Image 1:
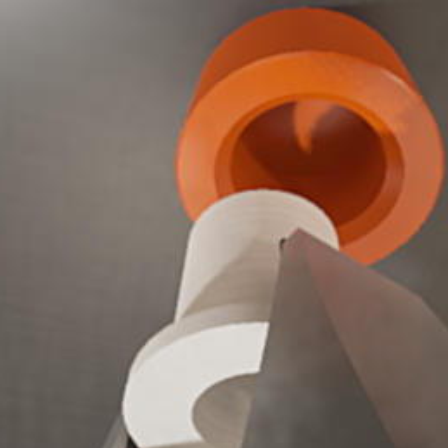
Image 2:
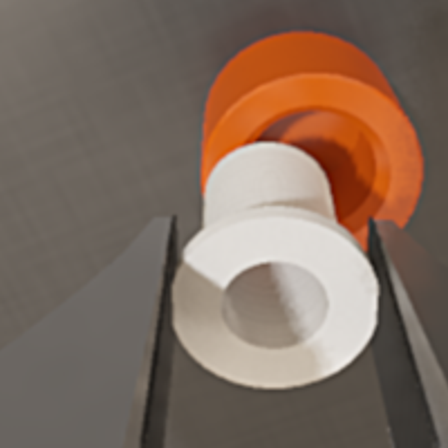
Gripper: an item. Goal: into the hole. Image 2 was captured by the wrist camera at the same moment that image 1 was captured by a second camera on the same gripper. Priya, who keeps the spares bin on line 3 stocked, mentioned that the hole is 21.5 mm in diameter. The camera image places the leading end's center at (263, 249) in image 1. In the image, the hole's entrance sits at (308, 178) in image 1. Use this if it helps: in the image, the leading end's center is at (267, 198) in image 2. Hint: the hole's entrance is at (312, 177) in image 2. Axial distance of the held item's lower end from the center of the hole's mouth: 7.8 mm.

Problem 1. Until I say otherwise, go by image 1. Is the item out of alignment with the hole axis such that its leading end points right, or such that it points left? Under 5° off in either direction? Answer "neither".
neither
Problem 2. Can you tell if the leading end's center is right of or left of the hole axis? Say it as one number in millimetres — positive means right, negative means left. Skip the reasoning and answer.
-6.0
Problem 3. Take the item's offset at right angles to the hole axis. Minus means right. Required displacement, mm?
-6.0 mm
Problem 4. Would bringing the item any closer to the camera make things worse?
No
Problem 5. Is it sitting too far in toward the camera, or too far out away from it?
Too far out away from it
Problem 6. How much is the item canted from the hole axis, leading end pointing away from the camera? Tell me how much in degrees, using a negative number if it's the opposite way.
-2
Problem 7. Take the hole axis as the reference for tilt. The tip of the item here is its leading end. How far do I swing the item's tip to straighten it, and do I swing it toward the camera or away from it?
2°, away from the camera
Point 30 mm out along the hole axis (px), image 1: (328, 391)
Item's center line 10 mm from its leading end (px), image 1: (263, 317)
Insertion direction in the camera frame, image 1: [0.03, -0.43, 0.90]
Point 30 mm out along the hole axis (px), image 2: (344, 321)
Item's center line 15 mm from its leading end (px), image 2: (272, 272)
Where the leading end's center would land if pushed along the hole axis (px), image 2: (264, 169)
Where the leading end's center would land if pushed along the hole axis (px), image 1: (264, 210)
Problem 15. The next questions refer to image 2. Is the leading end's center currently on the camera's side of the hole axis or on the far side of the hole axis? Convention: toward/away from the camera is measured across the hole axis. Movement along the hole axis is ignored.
Camera's side
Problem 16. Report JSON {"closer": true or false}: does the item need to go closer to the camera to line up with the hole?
{"closer": false}
